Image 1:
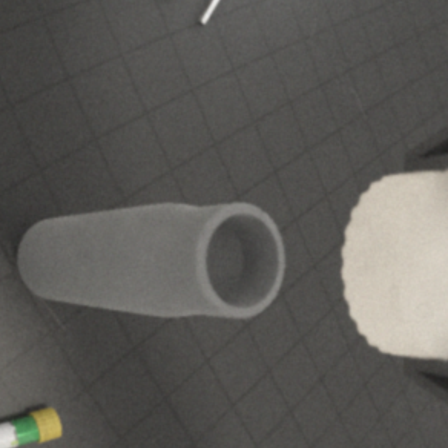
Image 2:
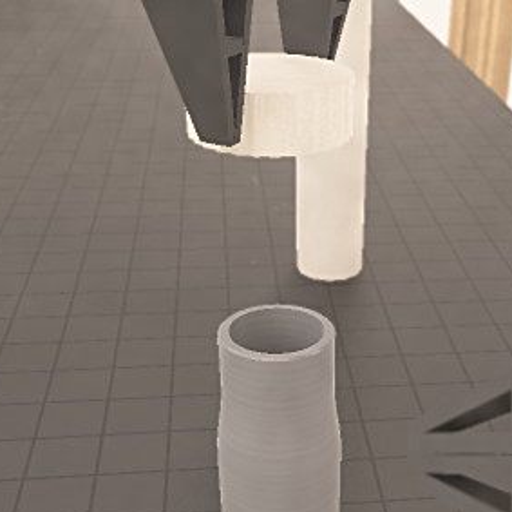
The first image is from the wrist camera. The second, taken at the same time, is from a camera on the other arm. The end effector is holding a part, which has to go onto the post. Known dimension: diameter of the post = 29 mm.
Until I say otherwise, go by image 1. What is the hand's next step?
It's lined up and straight, so slide it straight on.

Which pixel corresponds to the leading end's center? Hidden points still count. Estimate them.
[401, 264]

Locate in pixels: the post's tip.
[244, 260]

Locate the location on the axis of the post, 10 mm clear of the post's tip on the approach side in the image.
[270, 261]

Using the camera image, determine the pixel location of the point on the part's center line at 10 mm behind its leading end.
[443, 264]

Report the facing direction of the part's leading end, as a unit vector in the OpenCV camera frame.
[-0.77, 0.00, 0.64]

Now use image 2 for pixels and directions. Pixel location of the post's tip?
[276, 329]

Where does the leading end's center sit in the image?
[270, 131]

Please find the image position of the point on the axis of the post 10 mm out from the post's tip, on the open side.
[275, 292]

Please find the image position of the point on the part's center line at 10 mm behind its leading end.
[269, 82]

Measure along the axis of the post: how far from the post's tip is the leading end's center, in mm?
48.0 mm

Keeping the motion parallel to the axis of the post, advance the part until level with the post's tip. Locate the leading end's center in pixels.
[275, 328]

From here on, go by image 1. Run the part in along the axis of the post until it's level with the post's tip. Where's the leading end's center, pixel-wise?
[245, 263]

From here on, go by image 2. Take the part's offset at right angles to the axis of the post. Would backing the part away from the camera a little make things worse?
Yes

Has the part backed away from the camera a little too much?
Yes
